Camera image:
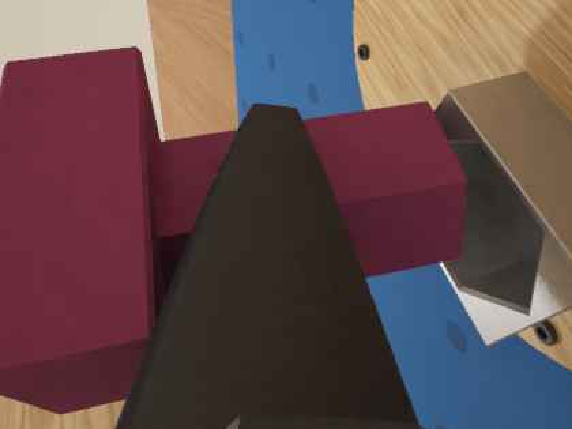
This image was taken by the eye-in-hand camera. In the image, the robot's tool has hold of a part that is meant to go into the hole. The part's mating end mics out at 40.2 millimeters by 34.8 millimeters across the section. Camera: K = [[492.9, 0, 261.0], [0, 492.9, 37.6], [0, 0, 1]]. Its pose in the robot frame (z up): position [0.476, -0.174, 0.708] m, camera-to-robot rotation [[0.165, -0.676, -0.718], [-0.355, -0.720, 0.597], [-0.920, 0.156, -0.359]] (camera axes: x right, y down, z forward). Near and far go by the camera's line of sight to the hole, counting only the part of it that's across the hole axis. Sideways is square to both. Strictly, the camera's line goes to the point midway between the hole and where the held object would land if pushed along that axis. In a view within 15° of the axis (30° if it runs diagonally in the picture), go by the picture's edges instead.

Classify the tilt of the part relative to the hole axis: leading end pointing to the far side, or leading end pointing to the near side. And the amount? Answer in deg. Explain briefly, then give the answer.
If it were straight, the part would be seen about 55° from end-on
It's seen about 65° from end-on
Its tail end leans 65 - 55 = 10° to the far side, so its leading end points to the near side
So: near side, 10°
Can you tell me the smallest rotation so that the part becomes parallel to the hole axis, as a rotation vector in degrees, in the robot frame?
[9, 7, 0]
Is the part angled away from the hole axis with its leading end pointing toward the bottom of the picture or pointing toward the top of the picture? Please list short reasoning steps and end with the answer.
Leading end at (425, 173)
50 mm back along its center line: (224, 209)
If it were straight, that would be at (234, 234)
The difference has a component of 30.3 px toward the top of the picture
At about 4.79 px/mm, that's 30.3 / 4.79 = 6.3 mm
Its tail end leans asin(6.3 / 50) = 7° that way, so its leading end points toward the bottom of the picture
So: down
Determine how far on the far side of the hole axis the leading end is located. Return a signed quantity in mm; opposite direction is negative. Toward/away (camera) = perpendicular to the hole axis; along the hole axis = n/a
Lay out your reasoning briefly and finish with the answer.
Leading end at (425, 173), hole at (467, 219)
Gap along the axis ≈ 3.8 mm
Pushed straight in, it lands at (438, 170)
Its miss has a component of 6.2 px to the far side
Scale that way ≈ 2.53 px/mm
Offset = 6.2 / 2.53 = 2.5 mm
So: +2.5
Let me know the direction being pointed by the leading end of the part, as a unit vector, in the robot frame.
[0.13, -0.16, -0.98]
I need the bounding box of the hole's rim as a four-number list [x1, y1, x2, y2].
[415, 143, 538, 307]
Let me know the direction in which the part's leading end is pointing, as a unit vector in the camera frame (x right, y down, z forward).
[0.98, -0.12, 0.16]
